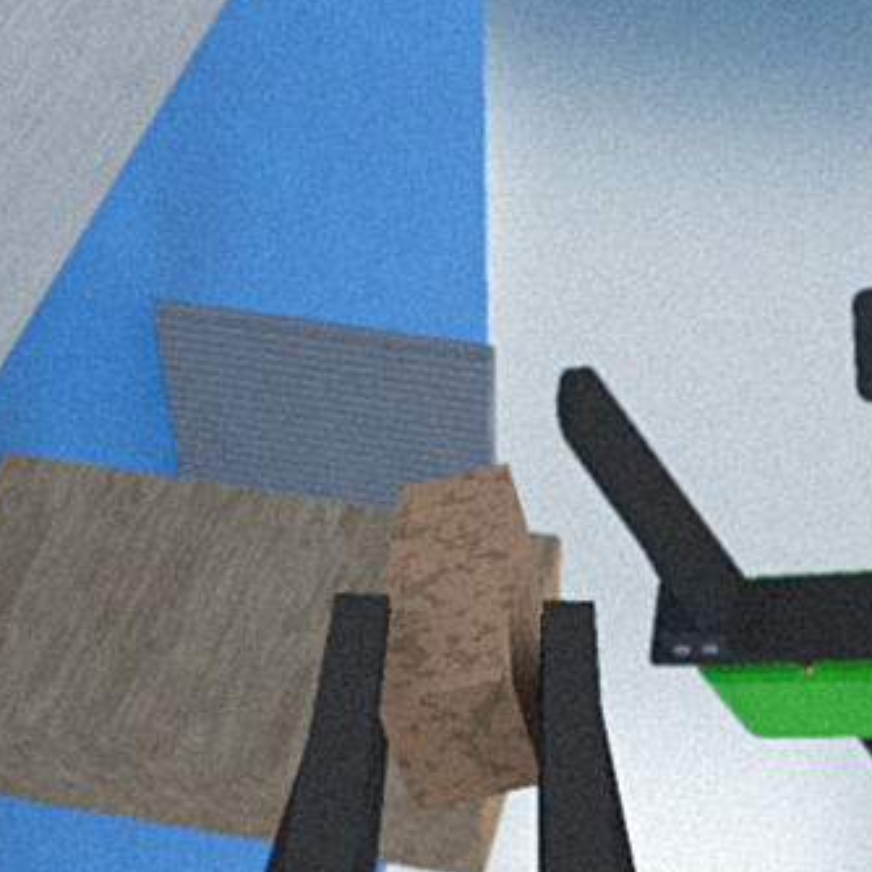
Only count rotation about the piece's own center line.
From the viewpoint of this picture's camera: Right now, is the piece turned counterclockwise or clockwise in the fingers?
Counterclockwise
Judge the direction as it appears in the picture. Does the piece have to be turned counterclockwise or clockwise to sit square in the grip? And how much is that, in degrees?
Clockwise, 16°
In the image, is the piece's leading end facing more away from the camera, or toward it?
Away
